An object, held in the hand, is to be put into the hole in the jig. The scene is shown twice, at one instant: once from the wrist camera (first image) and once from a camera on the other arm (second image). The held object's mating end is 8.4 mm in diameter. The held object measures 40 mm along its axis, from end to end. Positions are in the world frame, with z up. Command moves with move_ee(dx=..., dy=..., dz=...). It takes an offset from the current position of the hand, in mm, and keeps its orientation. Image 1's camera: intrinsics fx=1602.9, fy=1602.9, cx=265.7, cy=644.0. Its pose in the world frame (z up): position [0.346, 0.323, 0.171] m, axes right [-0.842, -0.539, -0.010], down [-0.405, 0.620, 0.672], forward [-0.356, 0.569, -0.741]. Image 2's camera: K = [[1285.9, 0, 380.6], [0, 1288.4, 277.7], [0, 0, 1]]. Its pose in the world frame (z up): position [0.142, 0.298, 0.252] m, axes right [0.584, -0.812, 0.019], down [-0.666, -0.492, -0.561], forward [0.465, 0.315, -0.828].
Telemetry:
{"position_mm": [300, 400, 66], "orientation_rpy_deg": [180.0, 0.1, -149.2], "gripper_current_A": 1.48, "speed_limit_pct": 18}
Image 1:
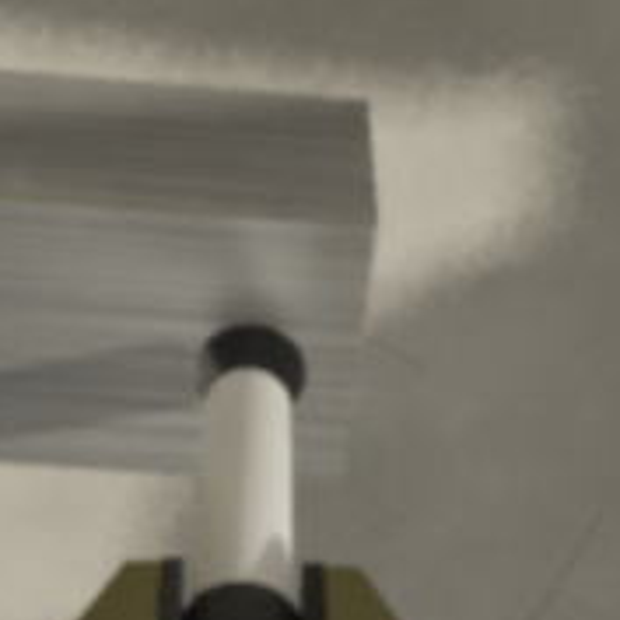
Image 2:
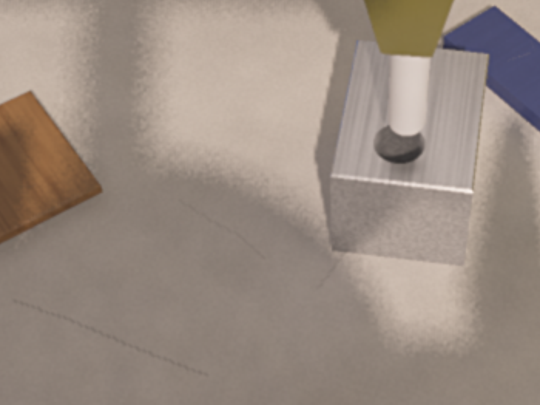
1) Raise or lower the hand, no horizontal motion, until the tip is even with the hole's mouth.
move_ee(dx=0, dy=0, dz=-7)
